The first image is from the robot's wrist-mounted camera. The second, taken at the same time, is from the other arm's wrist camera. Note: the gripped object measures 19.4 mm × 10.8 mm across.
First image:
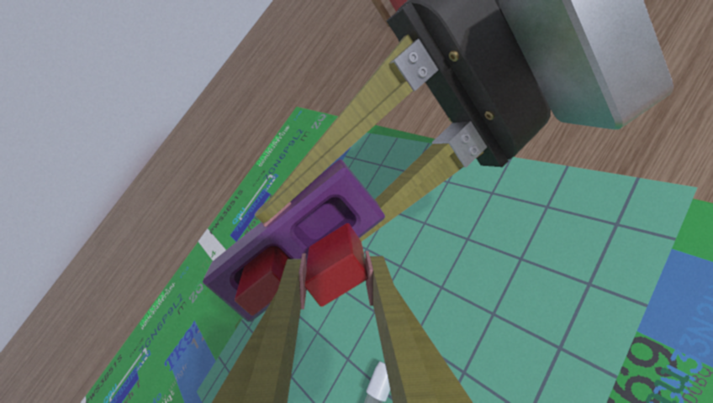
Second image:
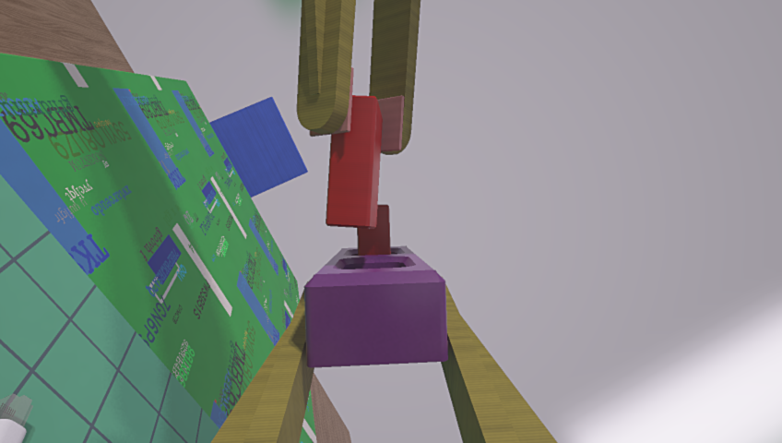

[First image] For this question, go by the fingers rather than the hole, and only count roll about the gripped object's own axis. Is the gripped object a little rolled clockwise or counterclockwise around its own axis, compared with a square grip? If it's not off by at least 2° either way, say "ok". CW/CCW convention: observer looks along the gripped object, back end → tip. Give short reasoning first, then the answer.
Across its tip, its midline runs from x=316, y=256 to x=354, y=232
Square in the fingers, that would run from x=312, y=245 to x=357, y=243
So it's rolled about 32° counterclockwise
Answer: counterclockwise

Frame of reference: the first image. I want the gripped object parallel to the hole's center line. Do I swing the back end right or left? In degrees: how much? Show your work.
Tip at x=335, y=244
30 mm back along its center line: x=336, y=279
If it were straight, that would be at x=343, y=283
The difference has a component of 6.1 px left
At about 3.04 px/mm, that's 6.1 / 3.04 = 2.0 mm
Its back end leans asin(2.0 / 30) = 4° that way, so its tip points right
Answer: right, 4°

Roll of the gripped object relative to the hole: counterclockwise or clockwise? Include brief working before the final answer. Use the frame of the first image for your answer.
Across its tip, its midline runs from x=316, y=256 to x=354, y=232
Matched to the hole, that would run from x=318, y=257 to x=352, y=231
So it's rolled about 6° clockwise
Answer: clockwise

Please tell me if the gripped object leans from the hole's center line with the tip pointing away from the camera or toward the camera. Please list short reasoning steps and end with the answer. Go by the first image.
If it were straight, the gripped object would be seen about 26° from end-on
It's seen about 22° from end-on
Its back end leans 26 - 22 = 4° toward the camera, so its tip points away from the camera
Answer: away

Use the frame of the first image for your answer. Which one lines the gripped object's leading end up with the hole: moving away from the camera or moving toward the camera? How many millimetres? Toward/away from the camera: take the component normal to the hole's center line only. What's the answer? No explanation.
toward, 4.7 mm

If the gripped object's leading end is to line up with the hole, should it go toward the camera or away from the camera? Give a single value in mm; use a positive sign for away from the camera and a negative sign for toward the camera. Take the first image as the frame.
-4.7

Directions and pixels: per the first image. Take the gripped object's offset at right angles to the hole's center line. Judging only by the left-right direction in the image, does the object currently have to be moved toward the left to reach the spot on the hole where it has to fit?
Yes
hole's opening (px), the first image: x=325, y=226
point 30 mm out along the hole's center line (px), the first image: x=331, y=259
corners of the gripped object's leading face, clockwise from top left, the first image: x=310, y=247, x=347, y=223, x=360, y=242, x=323, y=265
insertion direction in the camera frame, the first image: [-0.14, -0.31, 0.94]
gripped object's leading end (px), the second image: x=352, y=227
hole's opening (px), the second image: x=374, y=261
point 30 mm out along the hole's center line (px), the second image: x=370, y=147
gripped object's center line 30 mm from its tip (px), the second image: x=359, y=114
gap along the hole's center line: 9.2 mm
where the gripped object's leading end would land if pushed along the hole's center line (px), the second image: x=353, y=262
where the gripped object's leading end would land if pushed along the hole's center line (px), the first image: x=333, y=235

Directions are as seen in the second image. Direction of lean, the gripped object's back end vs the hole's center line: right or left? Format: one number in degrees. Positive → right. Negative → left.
5

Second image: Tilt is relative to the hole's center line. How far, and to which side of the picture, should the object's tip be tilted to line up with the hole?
5° to the right
